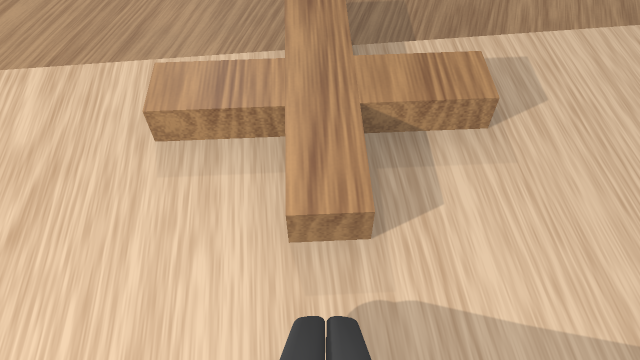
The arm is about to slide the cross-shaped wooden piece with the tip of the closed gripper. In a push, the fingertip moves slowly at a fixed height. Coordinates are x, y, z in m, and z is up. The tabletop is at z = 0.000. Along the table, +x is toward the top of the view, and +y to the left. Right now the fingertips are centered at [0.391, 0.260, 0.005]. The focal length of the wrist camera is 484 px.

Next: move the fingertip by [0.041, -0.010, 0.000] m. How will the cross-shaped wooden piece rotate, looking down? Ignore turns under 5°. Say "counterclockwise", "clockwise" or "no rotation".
counterclockwise

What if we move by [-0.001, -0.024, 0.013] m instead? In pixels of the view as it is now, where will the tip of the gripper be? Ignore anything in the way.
[475, 312]

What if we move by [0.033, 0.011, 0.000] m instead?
[276, 188]

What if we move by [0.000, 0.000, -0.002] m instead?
[325, 335]

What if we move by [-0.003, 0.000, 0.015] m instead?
[327, 317]

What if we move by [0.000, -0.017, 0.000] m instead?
[418, 332]
